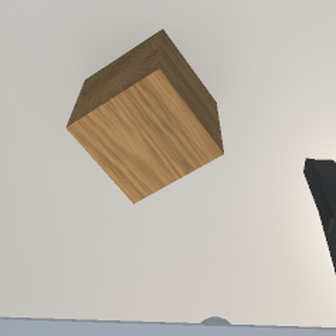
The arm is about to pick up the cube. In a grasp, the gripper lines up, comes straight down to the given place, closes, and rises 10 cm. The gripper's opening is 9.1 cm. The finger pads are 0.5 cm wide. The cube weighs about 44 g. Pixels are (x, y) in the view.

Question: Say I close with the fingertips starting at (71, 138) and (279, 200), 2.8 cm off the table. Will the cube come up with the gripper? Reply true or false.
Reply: false
